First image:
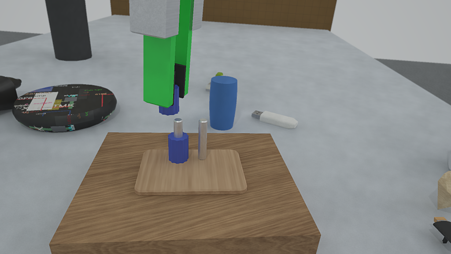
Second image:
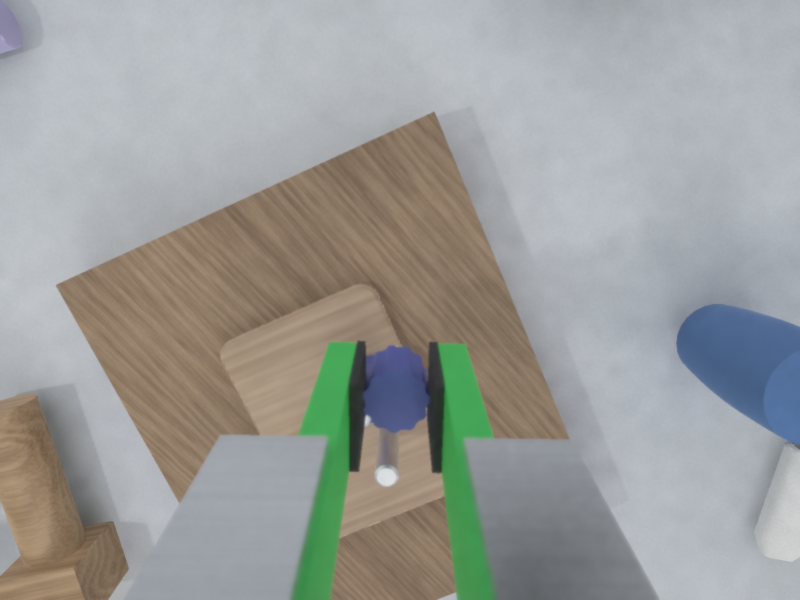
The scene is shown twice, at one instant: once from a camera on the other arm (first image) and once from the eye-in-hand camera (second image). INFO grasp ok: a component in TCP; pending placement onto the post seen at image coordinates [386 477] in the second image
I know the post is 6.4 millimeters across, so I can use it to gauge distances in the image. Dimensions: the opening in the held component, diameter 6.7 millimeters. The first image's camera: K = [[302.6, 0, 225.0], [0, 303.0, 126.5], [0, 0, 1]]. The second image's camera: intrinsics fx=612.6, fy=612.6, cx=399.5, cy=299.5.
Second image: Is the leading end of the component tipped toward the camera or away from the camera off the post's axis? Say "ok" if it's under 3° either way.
ok
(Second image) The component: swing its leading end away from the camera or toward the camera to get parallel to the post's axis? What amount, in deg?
0.0°
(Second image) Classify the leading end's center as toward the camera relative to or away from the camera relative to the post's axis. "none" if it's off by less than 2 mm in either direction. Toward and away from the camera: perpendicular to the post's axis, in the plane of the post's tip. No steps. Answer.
Toward
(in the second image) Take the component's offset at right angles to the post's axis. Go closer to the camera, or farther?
Farther.
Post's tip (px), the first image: [203, 119]
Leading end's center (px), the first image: [169, 111]
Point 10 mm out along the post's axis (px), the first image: [203, 106]
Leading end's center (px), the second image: [396, 373]
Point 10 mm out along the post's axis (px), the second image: [385, 497]
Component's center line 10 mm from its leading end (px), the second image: [396, 387]
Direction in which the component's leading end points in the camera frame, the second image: [0.00, -0.21, 0.98]
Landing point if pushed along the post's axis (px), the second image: [396, 373]
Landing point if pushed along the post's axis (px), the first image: [169, 111]
